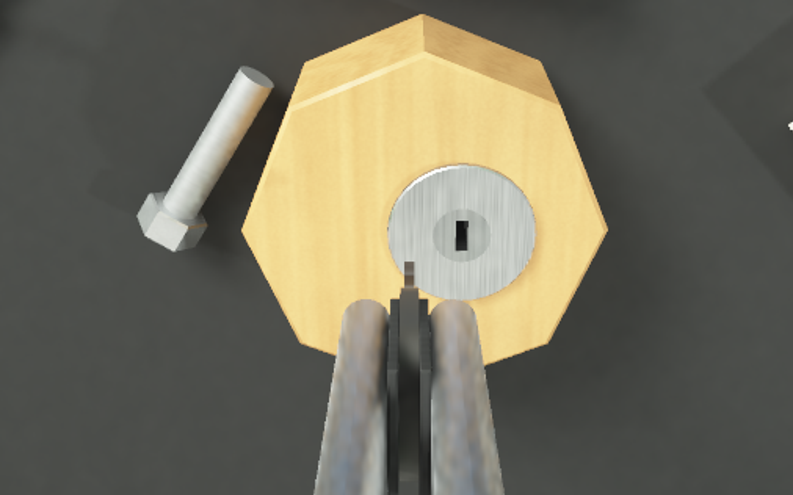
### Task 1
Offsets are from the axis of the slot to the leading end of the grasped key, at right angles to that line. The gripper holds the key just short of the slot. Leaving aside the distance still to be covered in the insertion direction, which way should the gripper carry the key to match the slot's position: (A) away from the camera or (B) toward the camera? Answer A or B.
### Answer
A
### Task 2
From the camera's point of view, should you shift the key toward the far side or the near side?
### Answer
The far side
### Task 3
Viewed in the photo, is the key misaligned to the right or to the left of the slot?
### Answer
Left
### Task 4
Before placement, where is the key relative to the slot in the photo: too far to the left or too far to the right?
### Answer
It's too far to the left.
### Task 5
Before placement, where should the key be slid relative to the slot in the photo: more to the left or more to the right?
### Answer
It should be slid more to the right.
